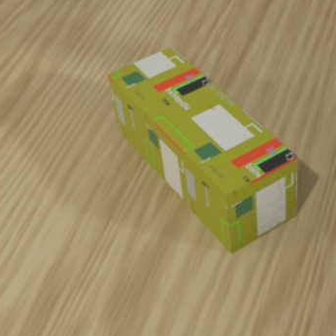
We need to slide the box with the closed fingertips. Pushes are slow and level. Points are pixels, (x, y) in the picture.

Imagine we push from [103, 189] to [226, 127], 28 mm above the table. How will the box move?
It slides, and turns counterclockwise by about 35° (seen from above).

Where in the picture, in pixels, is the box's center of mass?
[199, 142]
